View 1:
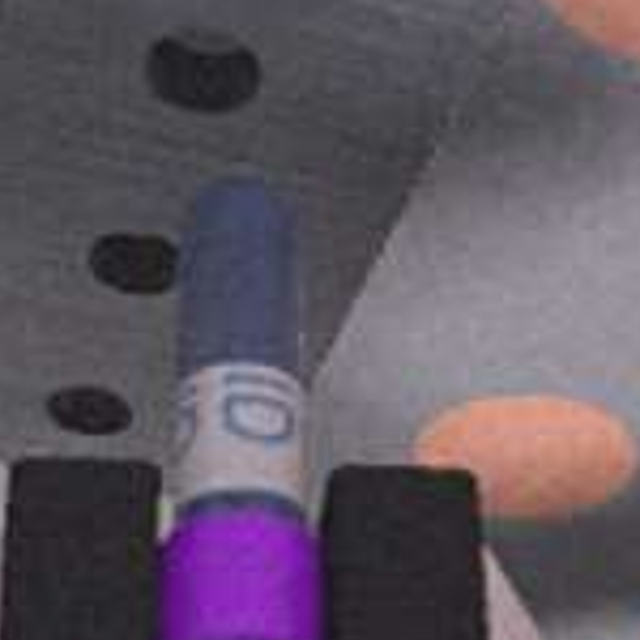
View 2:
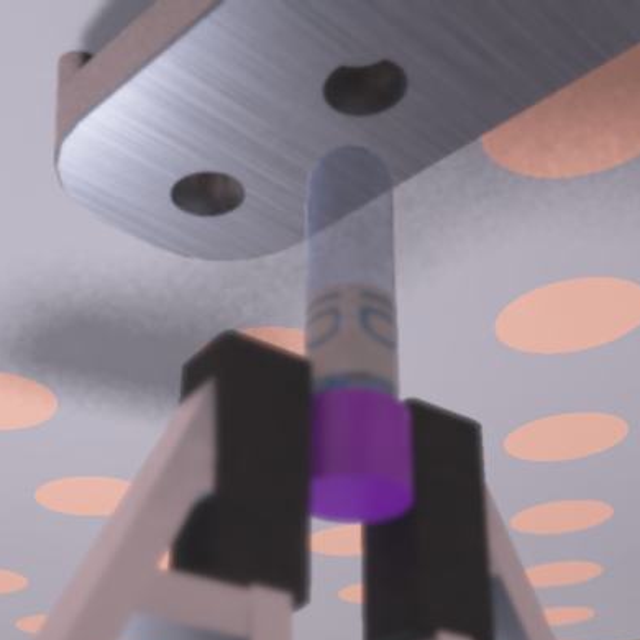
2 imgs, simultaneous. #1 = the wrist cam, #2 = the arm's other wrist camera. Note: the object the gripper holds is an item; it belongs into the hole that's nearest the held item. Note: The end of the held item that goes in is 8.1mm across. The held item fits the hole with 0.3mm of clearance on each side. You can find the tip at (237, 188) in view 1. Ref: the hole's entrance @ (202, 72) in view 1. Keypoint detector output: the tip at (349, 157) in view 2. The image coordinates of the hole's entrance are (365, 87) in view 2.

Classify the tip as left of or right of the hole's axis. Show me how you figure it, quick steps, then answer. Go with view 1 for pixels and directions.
Tip at (237, 188), hole at (202, 72)
Gap along the axis ≈ 10.4 mm
Pushed straight in, it lands at (249, 83)
Its miss has a component of 48.5 px right
Scale that way ≈ 13.73 px/mm
Offset = 48.5 / 13.73 = 3.5 mm
Answer: Right

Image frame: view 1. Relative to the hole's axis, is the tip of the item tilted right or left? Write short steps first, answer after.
Tip at (237, 188)
30 mm back along its center line: (240, 576)
If it were straight, that would be at (192, 569)
The difference has a component of 49.0 px right
At about 16.83 px/mm, that's 49.0 / 16.83 = 2.9 mm
Its rear end leans asin(2.9 / 30) = 6° that way, so its tip points left
Answer: Left
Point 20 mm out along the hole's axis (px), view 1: (172, 284)
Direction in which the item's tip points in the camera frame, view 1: [0.03, -0.89, 0.45]
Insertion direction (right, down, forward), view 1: [0.13, -0.88, 0.46]
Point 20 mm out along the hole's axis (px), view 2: (381, 255)
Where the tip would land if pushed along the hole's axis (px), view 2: (341, 71)

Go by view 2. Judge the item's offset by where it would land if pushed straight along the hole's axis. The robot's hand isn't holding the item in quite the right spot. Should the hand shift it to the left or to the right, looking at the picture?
It should shift it to the right.

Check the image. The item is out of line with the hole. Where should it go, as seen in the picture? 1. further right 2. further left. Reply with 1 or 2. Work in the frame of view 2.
1
